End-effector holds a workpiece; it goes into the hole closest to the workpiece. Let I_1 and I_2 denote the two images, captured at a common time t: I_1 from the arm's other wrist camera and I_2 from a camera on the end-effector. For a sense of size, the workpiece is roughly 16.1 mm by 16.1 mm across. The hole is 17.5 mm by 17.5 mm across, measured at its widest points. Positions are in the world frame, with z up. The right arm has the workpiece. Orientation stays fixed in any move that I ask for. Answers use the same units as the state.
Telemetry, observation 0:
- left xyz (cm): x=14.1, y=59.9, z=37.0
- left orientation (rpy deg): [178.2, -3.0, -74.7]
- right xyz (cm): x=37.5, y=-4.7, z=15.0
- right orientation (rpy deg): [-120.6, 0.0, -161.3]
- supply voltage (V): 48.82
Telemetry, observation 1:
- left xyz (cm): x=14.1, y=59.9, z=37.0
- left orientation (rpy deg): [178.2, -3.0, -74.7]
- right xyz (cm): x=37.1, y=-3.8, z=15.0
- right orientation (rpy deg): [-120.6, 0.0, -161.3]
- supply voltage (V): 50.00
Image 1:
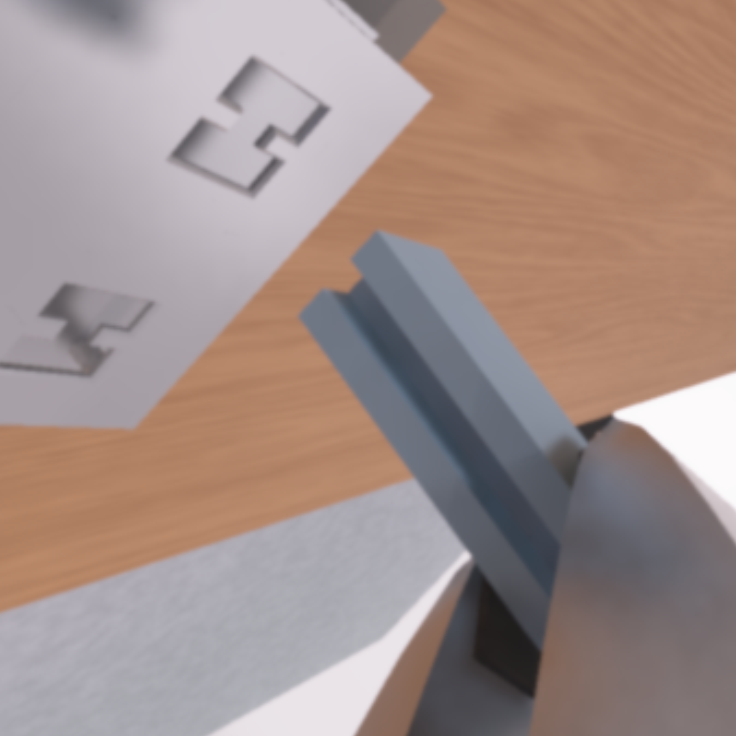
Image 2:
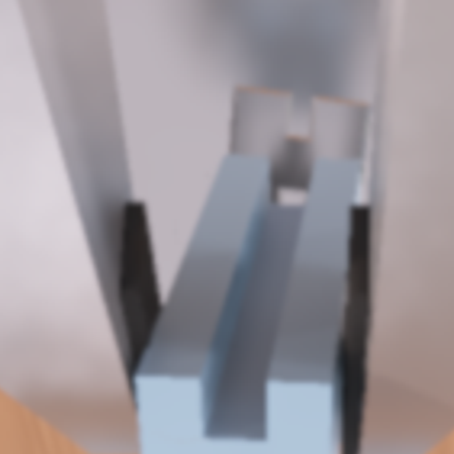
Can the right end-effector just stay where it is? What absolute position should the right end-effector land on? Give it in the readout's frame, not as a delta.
x=37.1, y=-3.8, z=15.0
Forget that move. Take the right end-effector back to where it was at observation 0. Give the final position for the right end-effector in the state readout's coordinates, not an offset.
x=37.5, y=-4.7, z=15.0
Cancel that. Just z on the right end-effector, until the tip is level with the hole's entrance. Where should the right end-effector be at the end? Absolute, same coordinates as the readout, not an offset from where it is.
x=37.1, y=-3.8, z=12.0
